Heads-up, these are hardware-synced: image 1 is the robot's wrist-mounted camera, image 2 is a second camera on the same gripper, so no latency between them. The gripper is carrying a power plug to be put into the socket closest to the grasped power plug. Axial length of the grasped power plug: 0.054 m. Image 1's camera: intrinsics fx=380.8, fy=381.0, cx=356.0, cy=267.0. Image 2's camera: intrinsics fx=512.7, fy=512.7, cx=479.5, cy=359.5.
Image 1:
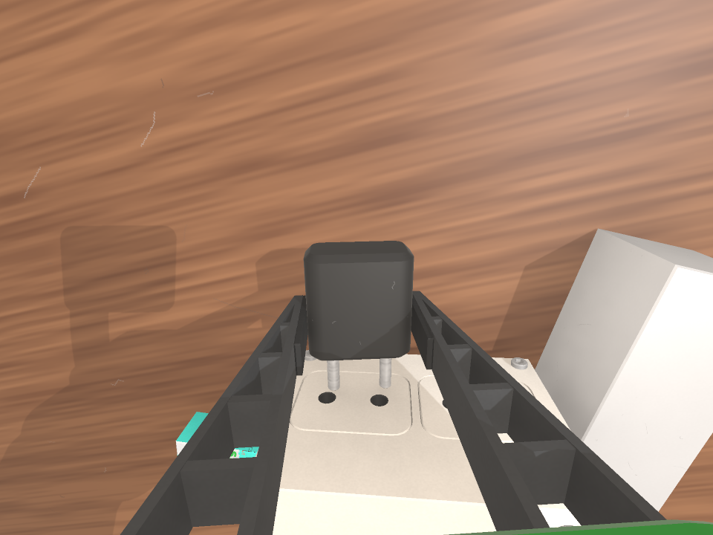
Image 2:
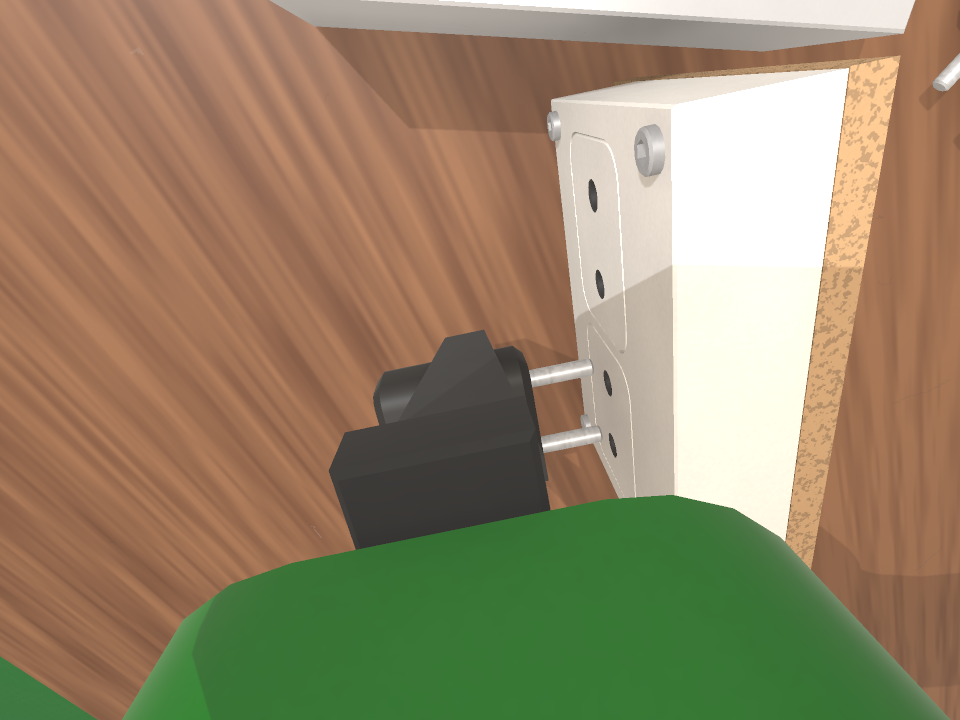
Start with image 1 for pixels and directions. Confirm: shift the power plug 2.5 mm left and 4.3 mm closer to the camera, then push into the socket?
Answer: No. Turn the power plug 8° clockwise, as seen from its back end. Then make that move, and guide it straight in.
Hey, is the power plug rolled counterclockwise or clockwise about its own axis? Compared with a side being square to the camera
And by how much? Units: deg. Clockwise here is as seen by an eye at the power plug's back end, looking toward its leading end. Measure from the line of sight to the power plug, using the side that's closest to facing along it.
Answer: 3° counterclockwise
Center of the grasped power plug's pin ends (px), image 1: (359, 386)
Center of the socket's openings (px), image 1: (353, 398)
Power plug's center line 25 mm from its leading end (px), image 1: (359, 326)
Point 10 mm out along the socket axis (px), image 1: (352, 375)
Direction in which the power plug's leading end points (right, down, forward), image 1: [0.01, 0.94, 0.33]
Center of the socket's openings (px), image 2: (610, 415)
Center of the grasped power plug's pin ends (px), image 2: (596, 400)
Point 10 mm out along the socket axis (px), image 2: (571, 423)
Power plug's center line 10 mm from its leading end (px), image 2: (558, 408)
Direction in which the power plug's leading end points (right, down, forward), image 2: [0.98, -0.20, -0.01]
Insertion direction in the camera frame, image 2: [0.98, -0.20, -0.01]
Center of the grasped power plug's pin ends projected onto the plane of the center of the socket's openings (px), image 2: (604, 398)
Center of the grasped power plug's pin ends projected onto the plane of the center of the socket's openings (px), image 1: (359, 391)
